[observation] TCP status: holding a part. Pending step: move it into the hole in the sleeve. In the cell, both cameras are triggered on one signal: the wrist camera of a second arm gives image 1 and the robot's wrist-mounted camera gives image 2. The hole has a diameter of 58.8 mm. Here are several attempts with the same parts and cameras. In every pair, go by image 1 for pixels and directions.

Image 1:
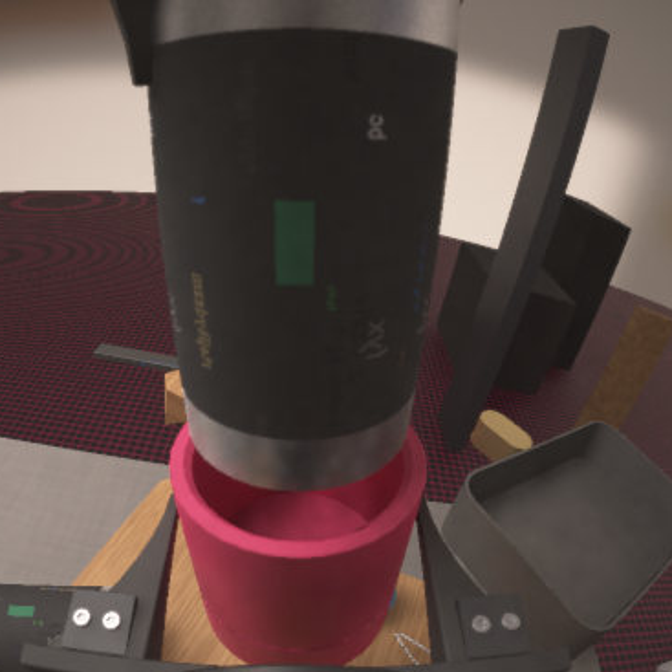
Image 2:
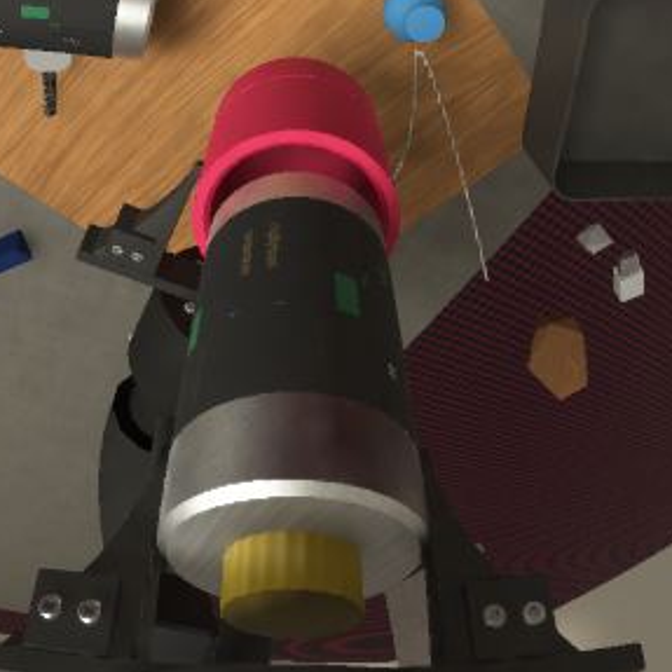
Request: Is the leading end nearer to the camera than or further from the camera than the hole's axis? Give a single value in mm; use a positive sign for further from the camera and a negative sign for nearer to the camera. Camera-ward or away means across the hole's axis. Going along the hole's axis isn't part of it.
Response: 0.0
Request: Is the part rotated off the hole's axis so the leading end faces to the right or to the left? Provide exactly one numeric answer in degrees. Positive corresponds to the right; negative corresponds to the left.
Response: 0.0
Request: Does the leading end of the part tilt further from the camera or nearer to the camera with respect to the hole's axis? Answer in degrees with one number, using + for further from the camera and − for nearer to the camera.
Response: 0.0
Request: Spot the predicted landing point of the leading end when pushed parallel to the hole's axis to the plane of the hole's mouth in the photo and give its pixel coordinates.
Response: (298, 450)
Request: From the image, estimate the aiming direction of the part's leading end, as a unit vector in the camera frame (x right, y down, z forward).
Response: [0.00, 0.76, 0.65]
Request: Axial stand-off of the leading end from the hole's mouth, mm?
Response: 11.6 mm

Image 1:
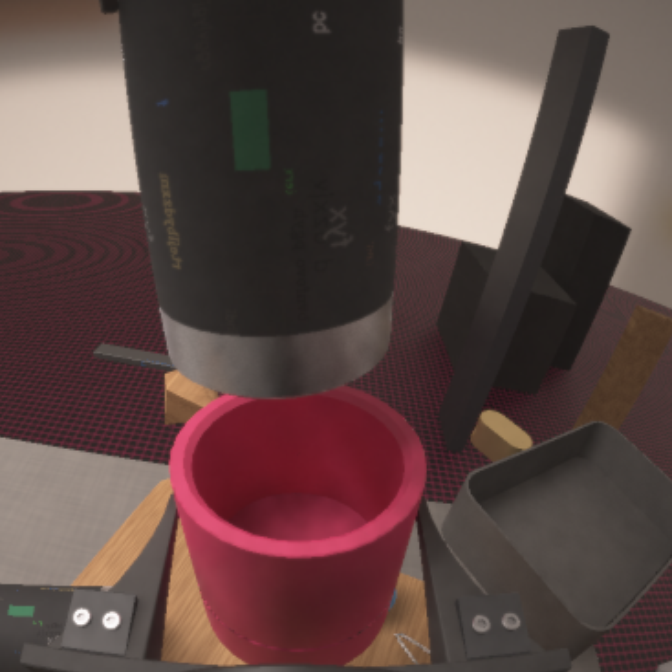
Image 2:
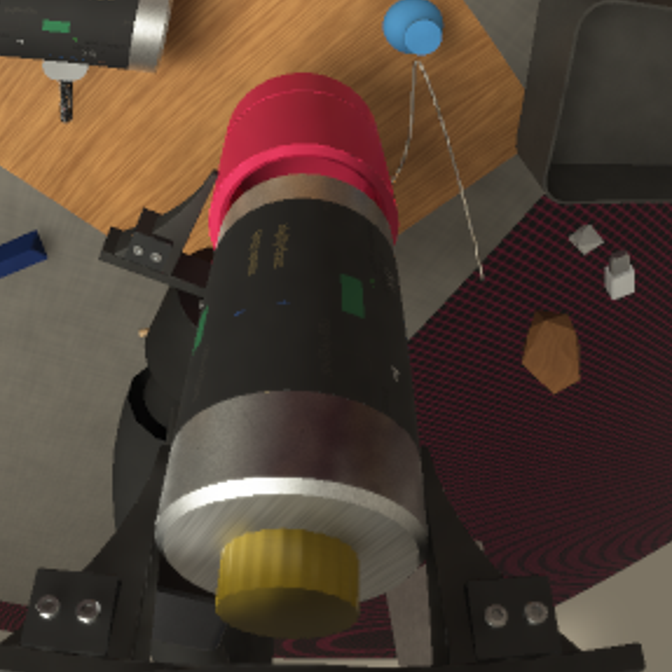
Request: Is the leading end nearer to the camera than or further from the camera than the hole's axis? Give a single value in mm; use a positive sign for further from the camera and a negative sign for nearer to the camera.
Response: 11.2
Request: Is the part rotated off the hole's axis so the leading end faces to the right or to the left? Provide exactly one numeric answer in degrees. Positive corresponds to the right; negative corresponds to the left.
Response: 2.1
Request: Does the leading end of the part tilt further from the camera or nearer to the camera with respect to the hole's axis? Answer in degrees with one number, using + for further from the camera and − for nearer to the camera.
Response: 0.2
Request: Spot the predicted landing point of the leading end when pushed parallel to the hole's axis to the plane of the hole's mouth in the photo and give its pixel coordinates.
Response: (280, 424)
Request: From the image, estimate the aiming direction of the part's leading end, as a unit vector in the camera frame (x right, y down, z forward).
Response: [0.03, 0.75, 0.66]
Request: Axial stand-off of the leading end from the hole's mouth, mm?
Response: 28.2 mm

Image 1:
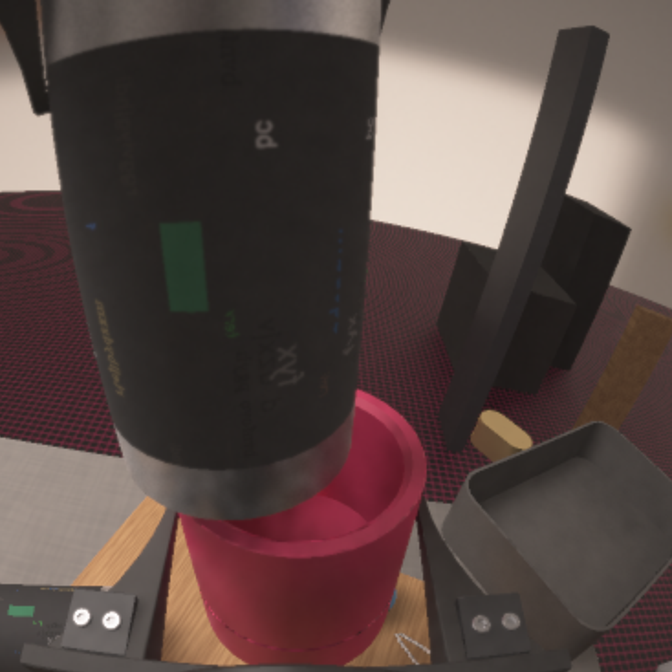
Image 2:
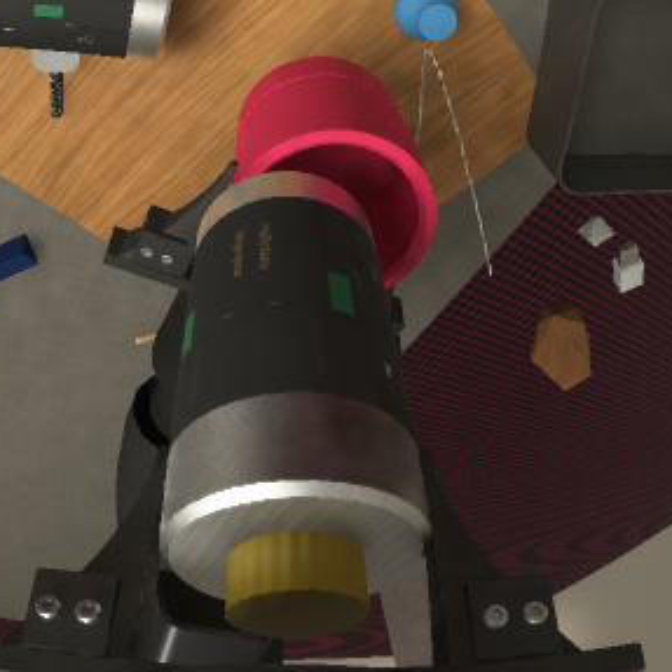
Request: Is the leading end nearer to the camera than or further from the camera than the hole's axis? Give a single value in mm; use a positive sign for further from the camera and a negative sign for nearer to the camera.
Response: -6.4
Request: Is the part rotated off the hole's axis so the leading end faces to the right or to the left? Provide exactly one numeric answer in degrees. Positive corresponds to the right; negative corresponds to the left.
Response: 0.0
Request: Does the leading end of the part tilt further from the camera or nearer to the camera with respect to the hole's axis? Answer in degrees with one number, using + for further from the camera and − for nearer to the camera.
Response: 0.0
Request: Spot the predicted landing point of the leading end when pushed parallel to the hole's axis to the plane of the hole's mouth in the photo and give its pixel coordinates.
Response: (240, 469)
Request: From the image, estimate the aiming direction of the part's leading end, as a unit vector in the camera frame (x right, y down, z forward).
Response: [0.00, 0.76, 0.65]
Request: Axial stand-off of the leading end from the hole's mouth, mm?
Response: 10.8 mm

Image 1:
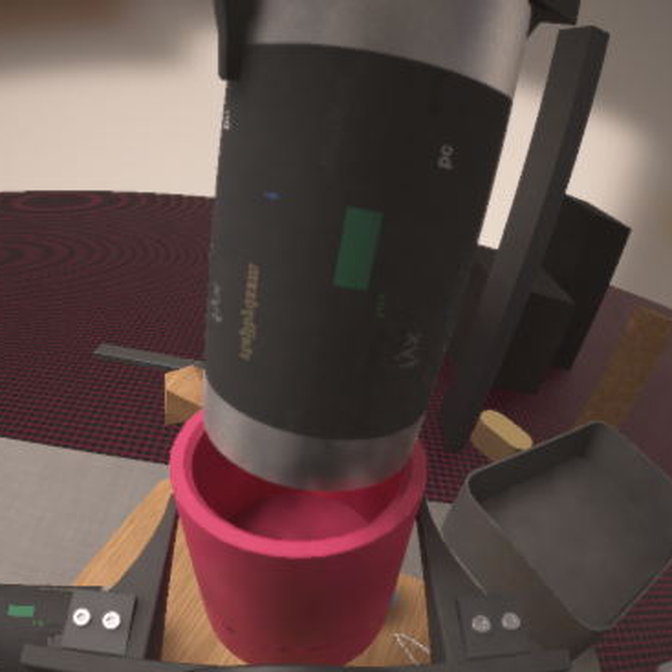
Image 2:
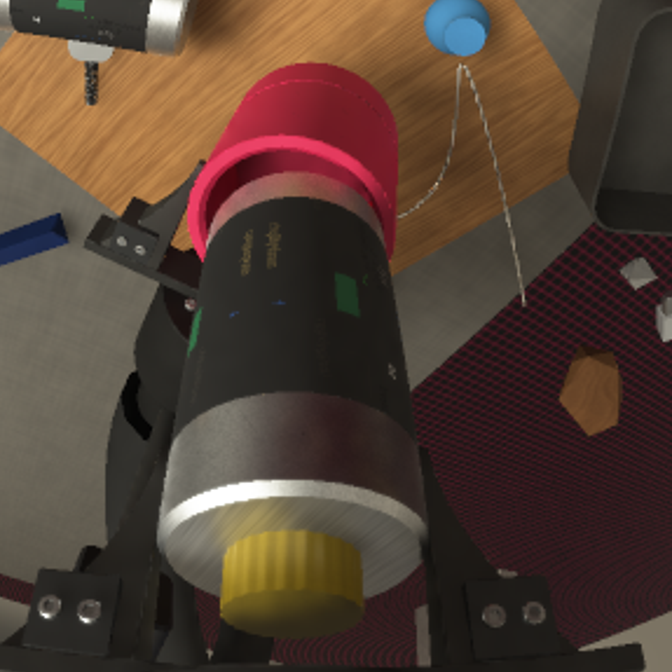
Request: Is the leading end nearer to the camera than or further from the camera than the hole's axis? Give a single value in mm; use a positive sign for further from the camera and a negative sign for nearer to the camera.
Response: 2.0
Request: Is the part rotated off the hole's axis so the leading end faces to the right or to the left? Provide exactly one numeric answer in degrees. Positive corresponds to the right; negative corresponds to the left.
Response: -7.4
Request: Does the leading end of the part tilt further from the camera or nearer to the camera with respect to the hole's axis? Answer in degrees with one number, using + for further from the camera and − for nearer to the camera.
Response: -3.4
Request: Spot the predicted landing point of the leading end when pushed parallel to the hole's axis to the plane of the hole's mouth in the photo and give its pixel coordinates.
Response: (308, 445)
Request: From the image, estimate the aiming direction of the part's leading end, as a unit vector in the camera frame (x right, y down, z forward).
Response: [-0.13, 0.79, 0.60]
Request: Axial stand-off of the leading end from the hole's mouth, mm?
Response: 8.0 mm

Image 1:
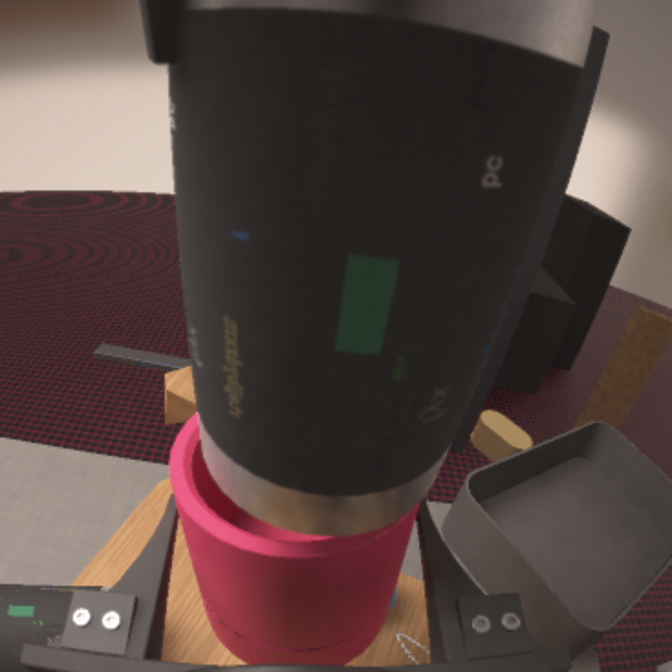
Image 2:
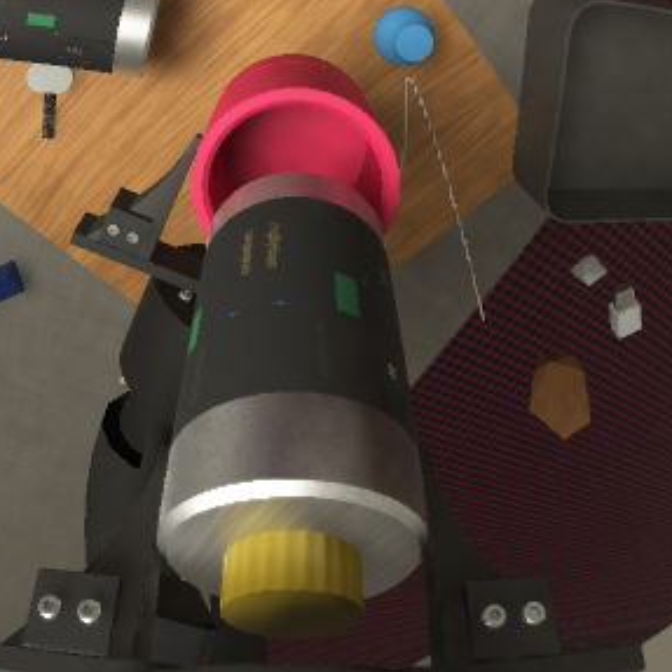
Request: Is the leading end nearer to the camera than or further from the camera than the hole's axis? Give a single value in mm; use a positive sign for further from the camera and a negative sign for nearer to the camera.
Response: -11.4
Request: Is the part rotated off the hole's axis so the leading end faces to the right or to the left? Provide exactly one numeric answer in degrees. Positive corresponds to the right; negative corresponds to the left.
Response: -3.4
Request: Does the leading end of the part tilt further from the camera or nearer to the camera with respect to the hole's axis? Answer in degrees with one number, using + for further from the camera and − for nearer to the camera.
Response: 8.6
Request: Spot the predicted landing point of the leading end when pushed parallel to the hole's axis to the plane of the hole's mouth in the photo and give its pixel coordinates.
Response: (319, 481)
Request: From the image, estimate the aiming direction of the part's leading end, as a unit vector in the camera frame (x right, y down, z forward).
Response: [-0.06, 0.65, 0.76]
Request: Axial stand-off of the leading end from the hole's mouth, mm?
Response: 15.2 mm

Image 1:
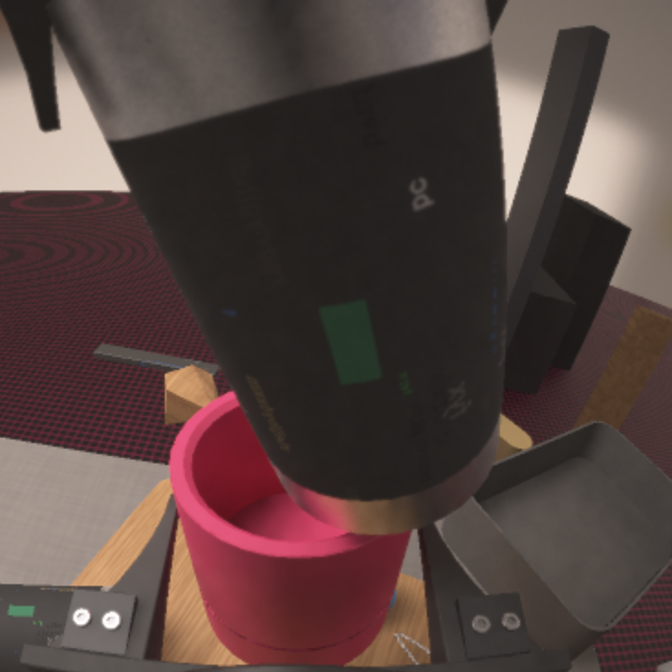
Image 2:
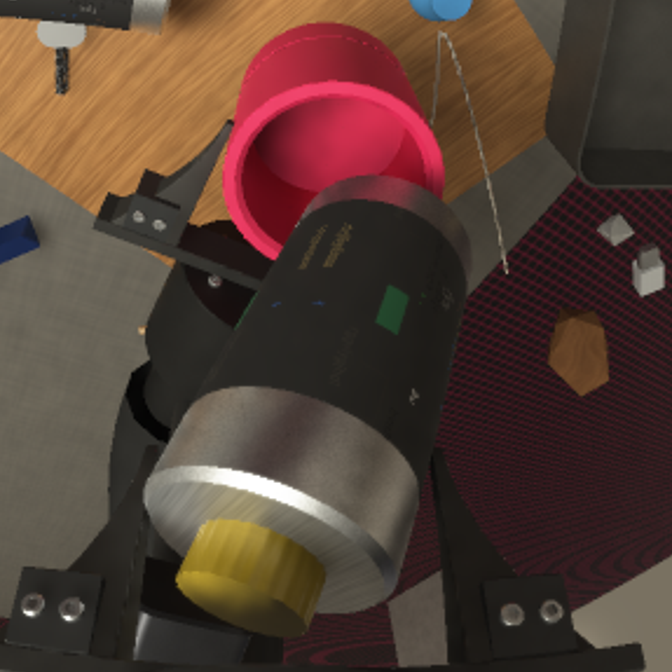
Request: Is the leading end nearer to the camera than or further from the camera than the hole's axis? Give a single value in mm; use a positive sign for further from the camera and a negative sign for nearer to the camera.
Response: -4.8
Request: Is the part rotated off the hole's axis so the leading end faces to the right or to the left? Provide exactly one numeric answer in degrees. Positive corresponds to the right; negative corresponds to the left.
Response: 14.3
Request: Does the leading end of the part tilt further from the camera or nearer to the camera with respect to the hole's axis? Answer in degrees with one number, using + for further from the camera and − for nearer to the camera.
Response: 12.1
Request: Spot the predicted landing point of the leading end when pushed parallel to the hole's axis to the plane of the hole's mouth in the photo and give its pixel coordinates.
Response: (380, 469)
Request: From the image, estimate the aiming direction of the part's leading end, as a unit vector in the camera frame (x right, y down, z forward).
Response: [0.27, 0.61, 0.75]
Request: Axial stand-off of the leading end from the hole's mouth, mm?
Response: 11.4 mm
